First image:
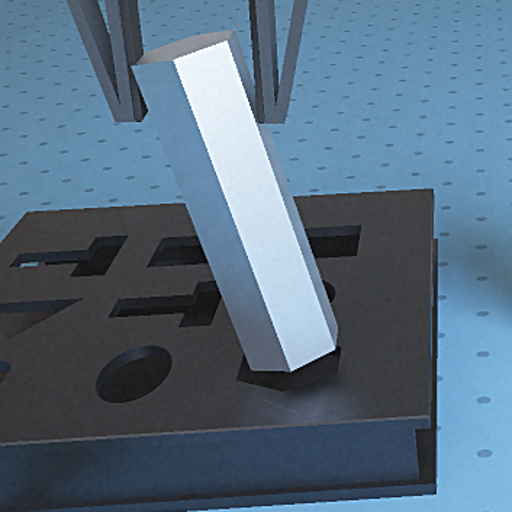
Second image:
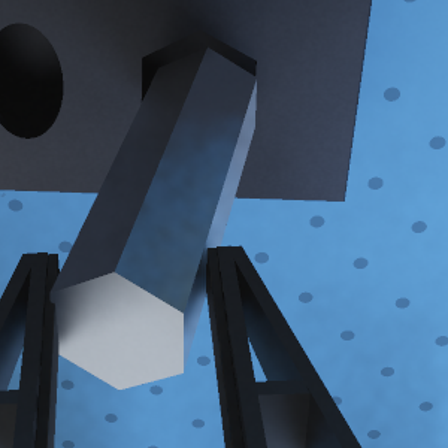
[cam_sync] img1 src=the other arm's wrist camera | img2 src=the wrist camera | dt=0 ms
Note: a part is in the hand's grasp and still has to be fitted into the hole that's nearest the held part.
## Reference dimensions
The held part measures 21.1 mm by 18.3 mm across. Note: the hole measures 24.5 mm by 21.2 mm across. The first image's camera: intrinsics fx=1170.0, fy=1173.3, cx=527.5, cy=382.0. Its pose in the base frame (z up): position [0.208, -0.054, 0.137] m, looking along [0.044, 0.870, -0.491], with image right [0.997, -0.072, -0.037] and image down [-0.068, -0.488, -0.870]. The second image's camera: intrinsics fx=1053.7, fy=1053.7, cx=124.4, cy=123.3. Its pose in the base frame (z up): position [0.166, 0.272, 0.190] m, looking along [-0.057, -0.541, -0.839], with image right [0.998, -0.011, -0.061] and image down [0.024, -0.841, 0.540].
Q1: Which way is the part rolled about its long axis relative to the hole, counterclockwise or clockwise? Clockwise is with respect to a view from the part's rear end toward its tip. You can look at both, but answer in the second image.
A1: Counterclockwise

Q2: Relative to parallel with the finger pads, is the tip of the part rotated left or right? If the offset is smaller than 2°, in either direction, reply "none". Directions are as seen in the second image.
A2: Right

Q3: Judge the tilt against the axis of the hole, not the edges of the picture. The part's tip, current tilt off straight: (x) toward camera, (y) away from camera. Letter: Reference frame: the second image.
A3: y

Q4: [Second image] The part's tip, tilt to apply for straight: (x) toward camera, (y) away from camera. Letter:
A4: x

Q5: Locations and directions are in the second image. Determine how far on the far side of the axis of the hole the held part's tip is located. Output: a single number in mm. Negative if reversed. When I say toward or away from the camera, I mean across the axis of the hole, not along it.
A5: 0

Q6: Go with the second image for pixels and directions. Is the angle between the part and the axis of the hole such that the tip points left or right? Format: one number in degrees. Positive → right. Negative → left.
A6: 11

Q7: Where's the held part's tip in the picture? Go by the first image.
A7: (295, 348)

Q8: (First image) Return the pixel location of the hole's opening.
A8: (289, 363)

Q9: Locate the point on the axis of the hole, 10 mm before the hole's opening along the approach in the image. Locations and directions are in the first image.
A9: (283, 321)

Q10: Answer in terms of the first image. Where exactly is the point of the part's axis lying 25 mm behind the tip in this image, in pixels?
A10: (255, 241)

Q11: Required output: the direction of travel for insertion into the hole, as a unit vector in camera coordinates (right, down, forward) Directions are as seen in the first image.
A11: [0.04, 0.87, 0.49]

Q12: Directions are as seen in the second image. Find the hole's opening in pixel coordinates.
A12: (197, 87)

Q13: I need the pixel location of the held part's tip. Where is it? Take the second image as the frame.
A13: (206, 97)

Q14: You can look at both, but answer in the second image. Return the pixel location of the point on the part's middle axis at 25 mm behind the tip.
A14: (178, 171)

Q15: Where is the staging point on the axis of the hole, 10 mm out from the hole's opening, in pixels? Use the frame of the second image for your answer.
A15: (197, 116)

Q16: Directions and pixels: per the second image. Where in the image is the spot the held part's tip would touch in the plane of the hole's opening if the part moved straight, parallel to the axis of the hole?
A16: (206, 88)

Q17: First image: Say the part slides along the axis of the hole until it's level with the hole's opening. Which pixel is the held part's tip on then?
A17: (297, 362)

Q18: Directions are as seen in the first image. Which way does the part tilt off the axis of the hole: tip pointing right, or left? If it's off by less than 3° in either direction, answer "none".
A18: Right
